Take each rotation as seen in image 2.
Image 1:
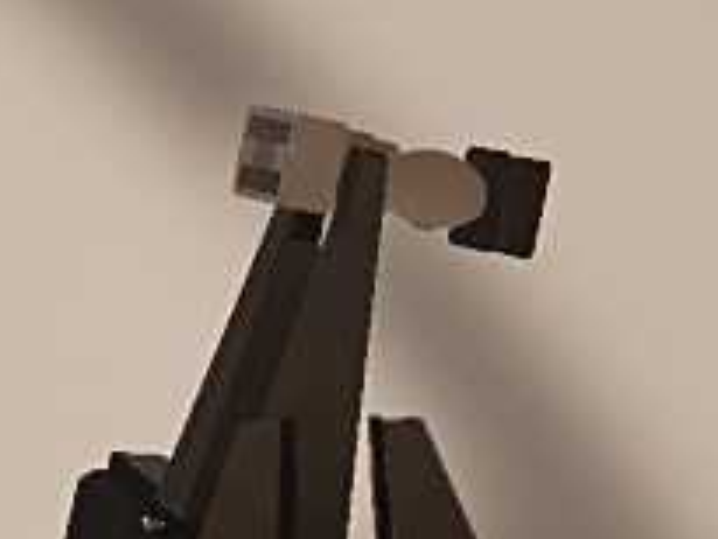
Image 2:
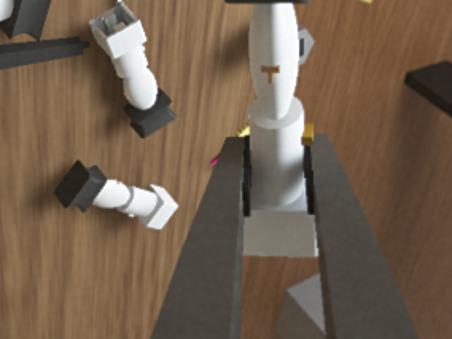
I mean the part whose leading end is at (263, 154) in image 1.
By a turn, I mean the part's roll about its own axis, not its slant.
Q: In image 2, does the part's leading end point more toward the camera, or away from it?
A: away
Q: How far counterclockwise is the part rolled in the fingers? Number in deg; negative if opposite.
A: -5
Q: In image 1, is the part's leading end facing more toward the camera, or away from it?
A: toward
